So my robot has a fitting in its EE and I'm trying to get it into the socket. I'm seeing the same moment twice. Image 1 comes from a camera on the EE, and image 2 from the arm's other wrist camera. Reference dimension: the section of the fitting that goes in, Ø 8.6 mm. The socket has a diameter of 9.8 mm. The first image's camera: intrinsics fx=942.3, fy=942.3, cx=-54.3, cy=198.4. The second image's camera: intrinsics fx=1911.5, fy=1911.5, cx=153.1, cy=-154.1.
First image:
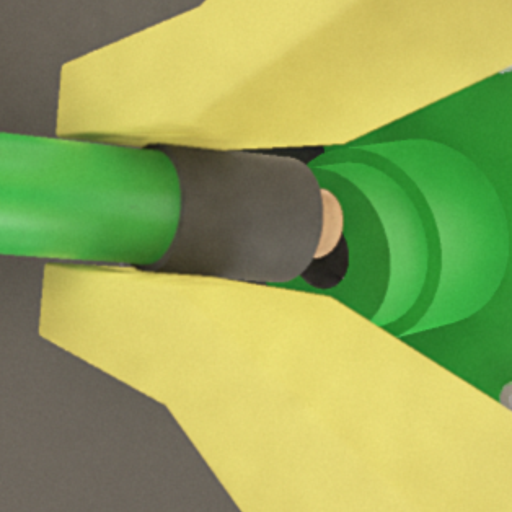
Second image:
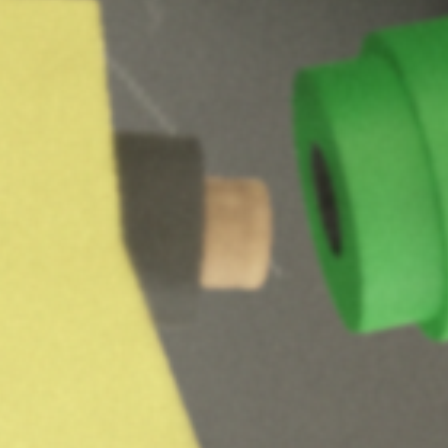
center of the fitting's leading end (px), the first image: (319, 223)
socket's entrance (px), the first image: (318, 251)
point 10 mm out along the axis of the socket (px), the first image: (262, 262)
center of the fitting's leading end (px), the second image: (260, 233)
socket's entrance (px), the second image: (325, 199)
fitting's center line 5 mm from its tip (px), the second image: (199, 231)
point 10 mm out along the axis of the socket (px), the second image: (213, 221)
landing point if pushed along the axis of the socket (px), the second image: (349, 216)
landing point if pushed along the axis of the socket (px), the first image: (361, 215)
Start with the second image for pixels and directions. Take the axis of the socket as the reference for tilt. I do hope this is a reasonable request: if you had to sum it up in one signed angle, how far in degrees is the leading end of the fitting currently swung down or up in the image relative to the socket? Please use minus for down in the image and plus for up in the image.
-13°
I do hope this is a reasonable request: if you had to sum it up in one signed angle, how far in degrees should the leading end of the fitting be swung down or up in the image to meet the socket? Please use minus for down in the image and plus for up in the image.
+13°
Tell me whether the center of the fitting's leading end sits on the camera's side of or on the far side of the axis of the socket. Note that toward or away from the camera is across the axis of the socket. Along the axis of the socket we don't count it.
camera's side
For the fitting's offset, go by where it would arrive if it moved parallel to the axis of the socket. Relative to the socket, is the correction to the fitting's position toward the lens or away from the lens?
Away from the lens
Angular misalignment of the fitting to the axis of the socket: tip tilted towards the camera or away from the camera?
away
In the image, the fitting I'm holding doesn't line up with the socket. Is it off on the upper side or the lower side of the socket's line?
lower
